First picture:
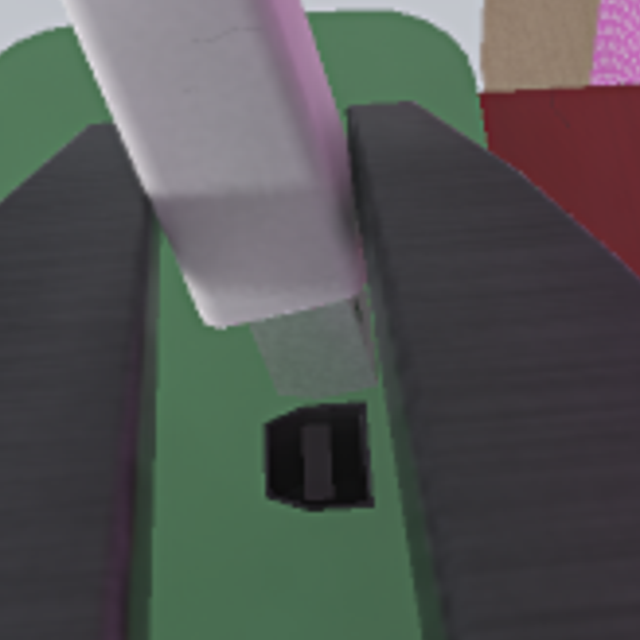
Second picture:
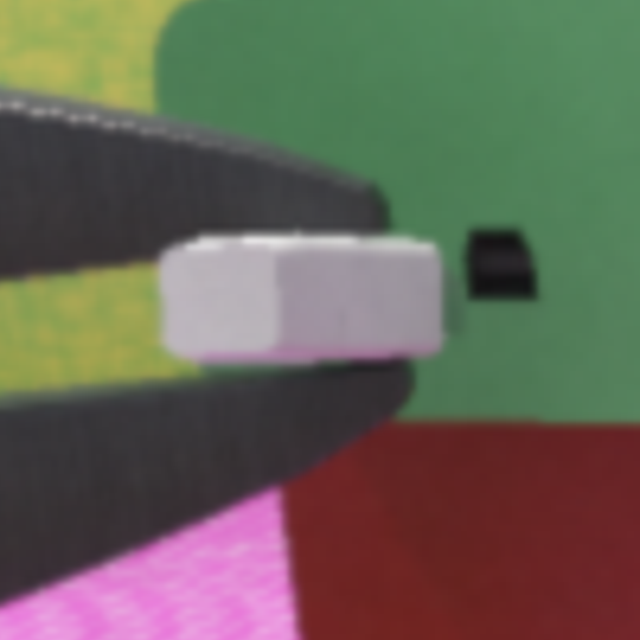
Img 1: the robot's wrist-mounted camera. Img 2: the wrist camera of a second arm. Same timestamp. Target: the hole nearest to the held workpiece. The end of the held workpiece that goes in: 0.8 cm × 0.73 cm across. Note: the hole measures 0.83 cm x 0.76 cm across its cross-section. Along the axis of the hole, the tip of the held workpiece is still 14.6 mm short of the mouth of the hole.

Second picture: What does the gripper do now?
Swing the held workpiece's tail end 9° down in the image and 12° farther from the camera, pivoting on its tip. Move the held workpiece 0.9 mm up in the image. Then push it straight in.
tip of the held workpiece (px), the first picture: (325, 355)
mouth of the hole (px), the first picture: (317, 456)
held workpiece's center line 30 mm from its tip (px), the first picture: (208, 46)
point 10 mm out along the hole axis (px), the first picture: (314, 390)
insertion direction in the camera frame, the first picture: [0.00, 0.74, 0.68]
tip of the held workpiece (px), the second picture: (429, 301)
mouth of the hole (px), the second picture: (499, 264)
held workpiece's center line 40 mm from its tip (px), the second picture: (256, 299)
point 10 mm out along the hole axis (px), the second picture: (451, 283)
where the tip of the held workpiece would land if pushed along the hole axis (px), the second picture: (500, 272)
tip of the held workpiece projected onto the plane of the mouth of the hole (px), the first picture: (329, 455)

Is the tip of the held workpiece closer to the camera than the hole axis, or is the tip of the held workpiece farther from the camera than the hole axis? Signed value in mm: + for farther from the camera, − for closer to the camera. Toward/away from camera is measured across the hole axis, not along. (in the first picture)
0.1
